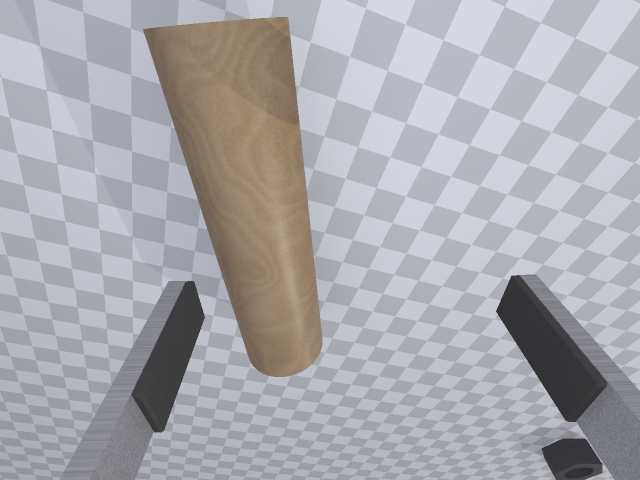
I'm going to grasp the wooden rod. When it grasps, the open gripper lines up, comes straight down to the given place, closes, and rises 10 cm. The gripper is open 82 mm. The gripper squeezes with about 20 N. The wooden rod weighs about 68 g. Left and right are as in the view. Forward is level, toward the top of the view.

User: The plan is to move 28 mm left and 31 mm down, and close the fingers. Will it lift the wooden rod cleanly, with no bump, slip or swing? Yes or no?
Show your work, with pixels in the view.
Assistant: Open fingertips: [144, 236] and [380, 233]
Their height above the table: 19 mm
Way in: clear.
The fingers overlap it by 15 mm from their tips.
Width at the pads: 34 mm
Once gripped, the pads press on it about 5° from head-on.
Weight: about 68 g
Center of mass: [261, 231], 1 mm horizontally from the middle of where it's gripped
The pads can hold that.
Answer: Yes

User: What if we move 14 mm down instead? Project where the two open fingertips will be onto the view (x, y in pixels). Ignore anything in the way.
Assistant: [213, 266] and [480, 262]

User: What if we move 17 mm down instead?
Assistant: [215, 260] and [476, 255]

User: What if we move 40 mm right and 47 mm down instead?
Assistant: [337, 212] and [544, 208]

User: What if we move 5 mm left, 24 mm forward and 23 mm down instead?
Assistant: [188, 180] and [473, 177]

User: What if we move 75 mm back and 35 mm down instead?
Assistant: [252, 358] and [418, 354]

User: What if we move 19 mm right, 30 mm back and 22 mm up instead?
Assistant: [273, 437] and [574, 429]
